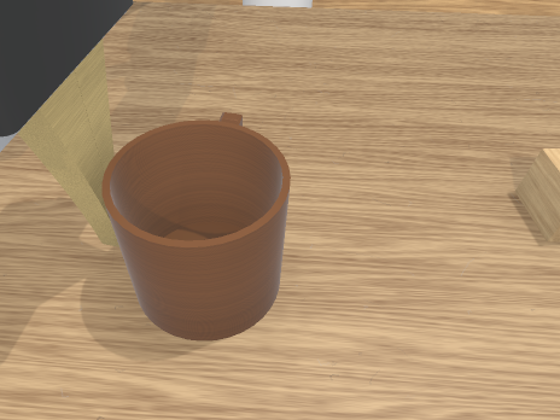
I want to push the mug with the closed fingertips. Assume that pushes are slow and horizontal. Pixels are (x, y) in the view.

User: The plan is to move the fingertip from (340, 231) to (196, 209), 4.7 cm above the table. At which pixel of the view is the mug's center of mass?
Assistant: (207, 232)

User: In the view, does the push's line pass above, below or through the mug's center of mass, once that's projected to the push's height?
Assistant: Through it

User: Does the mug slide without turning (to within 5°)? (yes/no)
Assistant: yes
